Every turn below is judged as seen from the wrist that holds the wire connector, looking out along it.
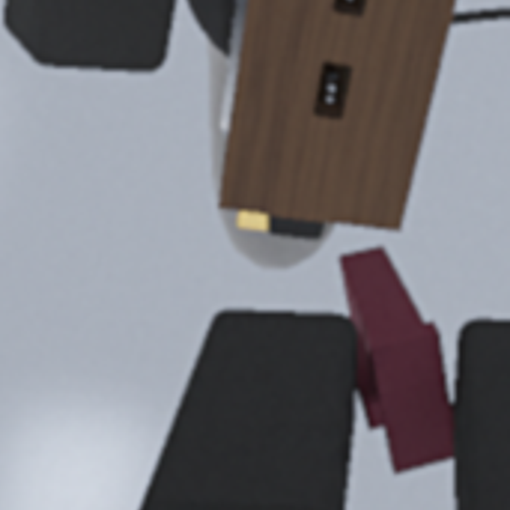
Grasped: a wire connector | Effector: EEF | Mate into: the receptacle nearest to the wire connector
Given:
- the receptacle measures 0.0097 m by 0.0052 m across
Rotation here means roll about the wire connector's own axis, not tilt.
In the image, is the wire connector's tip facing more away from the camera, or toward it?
away

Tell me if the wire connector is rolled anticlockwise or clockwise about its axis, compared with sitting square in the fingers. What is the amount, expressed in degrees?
anticlockwise, 11°
